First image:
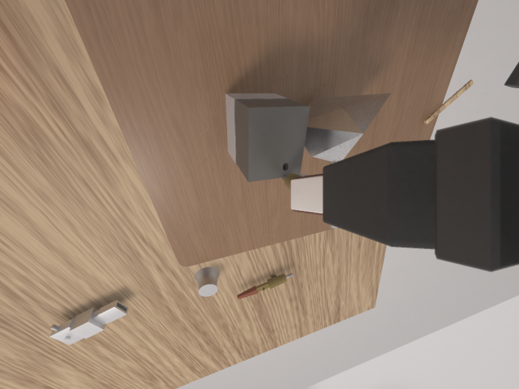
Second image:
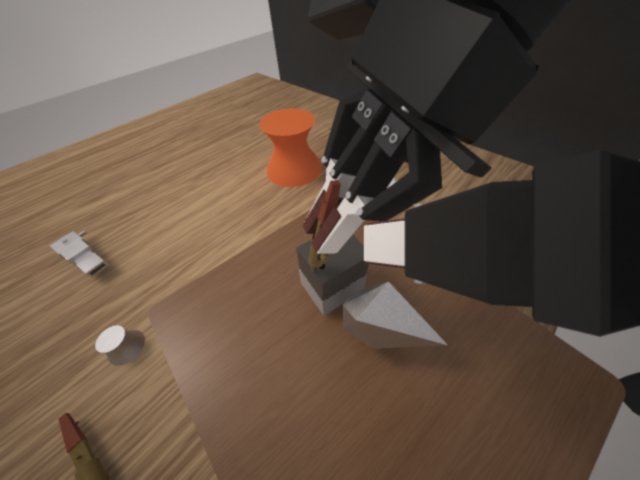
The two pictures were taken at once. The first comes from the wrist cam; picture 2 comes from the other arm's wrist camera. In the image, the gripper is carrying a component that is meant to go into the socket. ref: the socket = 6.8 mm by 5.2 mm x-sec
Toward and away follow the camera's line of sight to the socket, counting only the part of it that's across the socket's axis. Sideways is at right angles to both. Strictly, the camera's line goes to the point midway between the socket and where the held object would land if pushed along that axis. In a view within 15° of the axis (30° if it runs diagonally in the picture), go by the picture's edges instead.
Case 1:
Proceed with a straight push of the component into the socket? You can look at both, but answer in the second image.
Not yet. Swing the component's tail end 10° to the left and 6° nearer to the camera, pivoting on its leading end. Twist it 10° anticlockwise, as seen from its tail end. Shift the component 8.0 mm to the right and 4.2 mm further from the camera. Then push it straight in.

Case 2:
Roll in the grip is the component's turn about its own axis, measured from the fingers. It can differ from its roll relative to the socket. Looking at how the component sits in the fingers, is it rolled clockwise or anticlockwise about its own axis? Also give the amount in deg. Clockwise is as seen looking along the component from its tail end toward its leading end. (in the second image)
Hard to tell from this view: somewhere between 23° clockwise and 17° anticlockwise. I'd look again from closer, or from another side.

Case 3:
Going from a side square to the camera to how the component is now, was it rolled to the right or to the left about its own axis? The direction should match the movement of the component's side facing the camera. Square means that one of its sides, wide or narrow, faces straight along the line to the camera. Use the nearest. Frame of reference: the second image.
right
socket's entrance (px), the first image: (285, 166)
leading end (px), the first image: (284, 177)
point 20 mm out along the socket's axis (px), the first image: (297, 177)
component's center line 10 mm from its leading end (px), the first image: (289, 180)
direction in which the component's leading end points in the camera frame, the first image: [-0.33, -0.31, 0.89]
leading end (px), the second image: (313, 270)
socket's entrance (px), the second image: (322, 266)
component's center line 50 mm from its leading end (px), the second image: (323, 232)
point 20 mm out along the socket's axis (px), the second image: (322, 254)
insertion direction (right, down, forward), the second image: [0.01, 0.58, 0.82]
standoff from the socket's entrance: 0.9 mm
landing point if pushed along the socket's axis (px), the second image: (313, 270)
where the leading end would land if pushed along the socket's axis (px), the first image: (284, 176)

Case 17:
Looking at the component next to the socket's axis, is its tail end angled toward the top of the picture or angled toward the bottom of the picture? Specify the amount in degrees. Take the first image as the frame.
up, 8°
